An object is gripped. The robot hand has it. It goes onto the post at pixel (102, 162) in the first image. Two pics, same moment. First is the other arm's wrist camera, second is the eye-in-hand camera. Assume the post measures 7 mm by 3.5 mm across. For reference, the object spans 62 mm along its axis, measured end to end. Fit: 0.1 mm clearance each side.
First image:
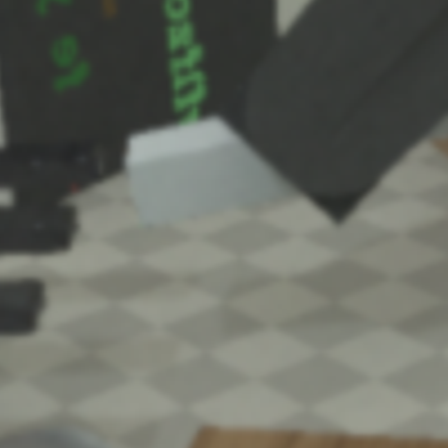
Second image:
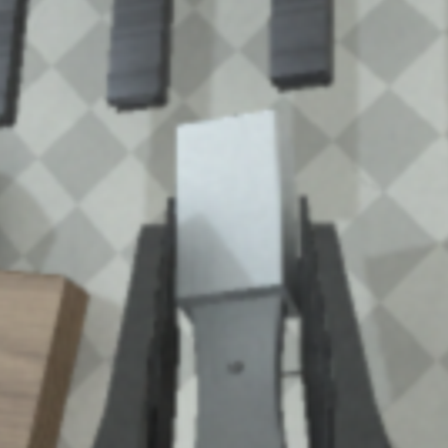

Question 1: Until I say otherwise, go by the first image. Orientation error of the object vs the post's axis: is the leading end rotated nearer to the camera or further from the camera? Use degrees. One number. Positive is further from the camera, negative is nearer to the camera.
-2.1

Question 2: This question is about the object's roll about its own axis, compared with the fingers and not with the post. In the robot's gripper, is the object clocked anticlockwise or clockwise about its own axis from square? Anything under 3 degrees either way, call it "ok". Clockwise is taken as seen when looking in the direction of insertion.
anticlockwise

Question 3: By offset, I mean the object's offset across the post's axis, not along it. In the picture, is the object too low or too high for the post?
It's too low in the picture.

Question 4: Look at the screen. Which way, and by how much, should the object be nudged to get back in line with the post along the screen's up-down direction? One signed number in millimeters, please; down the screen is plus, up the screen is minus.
-2.7 mm

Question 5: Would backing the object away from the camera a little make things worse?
No

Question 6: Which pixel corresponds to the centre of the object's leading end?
(136, 182)

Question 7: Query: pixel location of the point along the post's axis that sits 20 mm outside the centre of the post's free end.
(260, 155)

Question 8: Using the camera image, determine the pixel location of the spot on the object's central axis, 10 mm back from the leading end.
(216, 164)

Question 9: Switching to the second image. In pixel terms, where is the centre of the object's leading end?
(235, 135)

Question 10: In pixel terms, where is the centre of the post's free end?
(301, 86)

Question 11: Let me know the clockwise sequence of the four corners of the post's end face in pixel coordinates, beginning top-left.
(269, 84), (325, 77), (332, 88), (278, 95)

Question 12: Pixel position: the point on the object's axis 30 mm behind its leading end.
(239, 372)

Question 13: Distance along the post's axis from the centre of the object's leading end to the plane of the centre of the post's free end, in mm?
5.4 mm

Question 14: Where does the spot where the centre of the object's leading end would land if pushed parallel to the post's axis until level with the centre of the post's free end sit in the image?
(237, 94)

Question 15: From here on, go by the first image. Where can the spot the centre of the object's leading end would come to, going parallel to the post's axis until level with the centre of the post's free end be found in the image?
(92, 184)
